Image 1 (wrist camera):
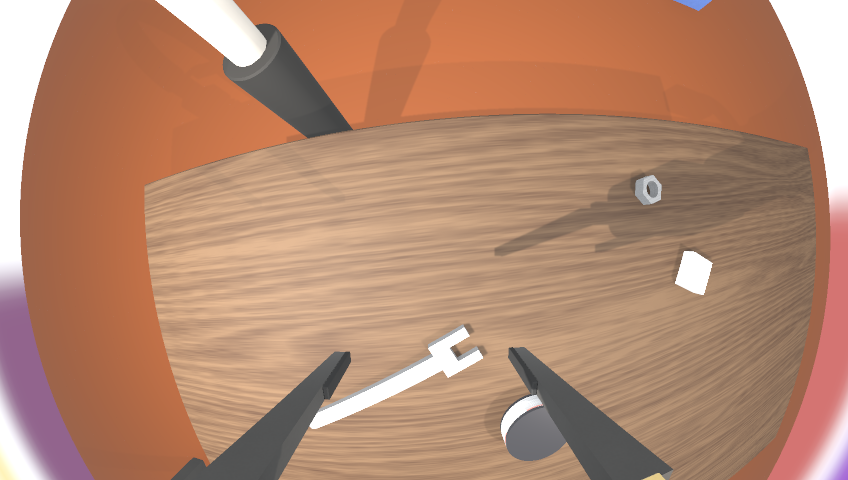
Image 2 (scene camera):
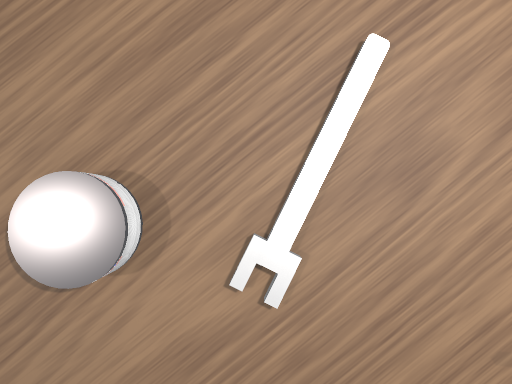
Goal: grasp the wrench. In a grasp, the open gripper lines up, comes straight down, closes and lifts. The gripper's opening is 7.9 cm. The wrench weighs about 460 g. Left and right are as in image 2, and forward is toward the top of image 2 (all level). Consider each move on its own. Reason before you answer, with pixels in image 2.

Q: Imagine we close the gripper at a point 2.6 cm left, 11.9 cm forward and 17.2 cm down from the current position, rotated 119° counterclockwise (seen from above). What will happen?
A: Open fingertips: (267, 154) and (353, 197)
Their height above the table: 0.5 cm
Way in: clear.
The fingers overlap it by 0.6 cm from their tips.
Width at the pads: 1.9 cm
Once gripped, the pads press on it head-on.
Weight: about 460 g
Center of mass: (310, 178), 0.2 cm horizontally from the middle of where it's gripped
The pads can hold that.
Answer: It's held firmly, and lifts cleanly.

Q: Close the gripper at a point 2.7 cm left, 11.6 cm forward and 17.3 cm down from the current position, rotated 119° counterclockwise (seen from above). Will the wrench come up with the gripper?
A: Open fingertips: (266, 158) and (352, 202)
Their height above the table: 0.5 cm
Way in: clear.
The fingers overlap it by 0.6 cm from their tips.
Width at the pads: 1.9 cm
Once gripped, the pads press on it head-on.
Weight: about 460 g
Center of mass: (310, 178), 0.2 cm horizontally from the middle of where it's gripped
The pads can hold that.
Answer: Yes

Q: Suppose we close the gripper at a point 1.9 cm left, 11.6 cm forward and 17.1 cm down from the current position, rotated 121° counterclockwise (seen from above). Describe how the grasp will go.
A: Open fingertips: (274, 159) and (362, 201)
Their height above the table: 0.7 cm
Way in: clear.
The fingers overlap it by 0.4 cm from their tips.
Width at the pads: 1.9 cm
Once gripped, the pads press on it head-on.
Weight: about 460 g
Center of mass: (310, 178), 0.2 cm horizontally from the middle of where it's gripped
The pads can hold that.
Answer: It's held firmly, and lifts cleanly.
